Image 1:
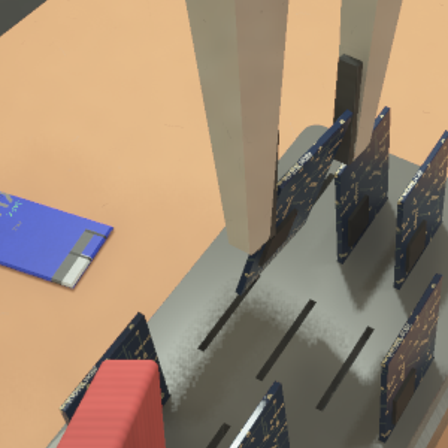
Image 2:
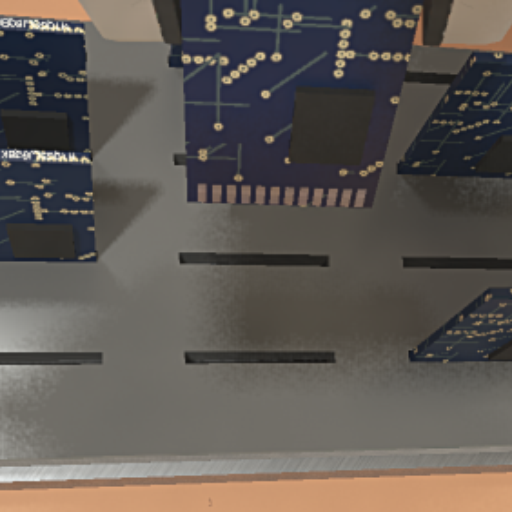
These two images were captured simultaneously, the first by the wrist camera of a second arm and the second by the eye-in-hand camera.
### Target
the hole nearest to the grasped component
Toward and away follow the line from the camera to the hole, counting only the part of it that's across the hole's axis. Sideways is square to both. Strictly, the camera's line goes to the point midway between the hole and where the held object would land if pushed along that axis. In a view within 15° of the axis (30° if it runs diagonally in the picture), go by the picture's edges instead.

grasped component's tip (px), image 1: (271,257)
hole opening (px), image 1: (286,338)
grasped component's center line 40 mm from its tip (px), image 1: (312,155)
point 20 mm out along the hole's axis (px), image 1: (281,295)
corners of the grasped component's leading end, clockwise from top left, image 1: (299,220), (305,224), (240,296), (234,292)
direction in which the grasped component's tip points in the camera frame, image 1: [-0.31, 0.55, 0.77]
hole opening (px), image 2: (255,259)
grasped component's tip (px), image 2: (280,201)
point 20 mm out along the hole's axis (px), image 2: (274,214)
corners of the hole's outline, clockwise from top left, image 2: (178,252), (329,255), (329,266), (179,264)
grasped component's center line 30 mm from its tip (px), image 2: (299,24)
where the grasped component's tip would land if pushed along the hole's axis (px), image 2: (248,275)
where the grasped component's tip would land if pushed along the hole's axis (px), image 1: (279,329)

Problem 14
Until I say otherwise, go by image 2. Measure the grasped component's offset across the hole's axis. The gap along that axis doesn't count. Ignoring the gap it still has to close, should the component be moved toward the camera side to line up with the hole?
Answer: No

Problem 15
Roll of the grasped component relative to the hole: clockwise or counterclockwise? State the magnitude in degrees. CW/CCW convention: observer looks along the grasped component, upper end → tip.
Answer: clockwise, 3.0 degrees

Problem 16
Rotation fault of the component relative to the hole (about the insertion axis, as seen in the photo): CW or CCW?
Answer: CW

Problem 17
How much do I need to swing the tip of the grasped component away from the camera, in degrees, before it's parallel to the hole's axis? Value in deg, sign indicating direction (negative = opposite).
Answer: 12.4

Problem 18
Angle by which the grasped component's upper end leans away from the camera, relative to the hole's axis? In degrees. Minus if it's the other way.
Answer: 12.4

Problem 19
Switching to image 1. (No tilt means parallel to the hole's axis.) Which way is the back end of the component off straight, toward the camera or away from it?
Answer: Toward the camera, by 6.1°.

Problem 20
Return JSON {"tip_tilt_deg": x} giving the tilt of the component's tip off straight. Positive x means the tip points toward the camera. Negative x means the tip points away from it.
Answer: {"tip_tilt_deg": -6.1}
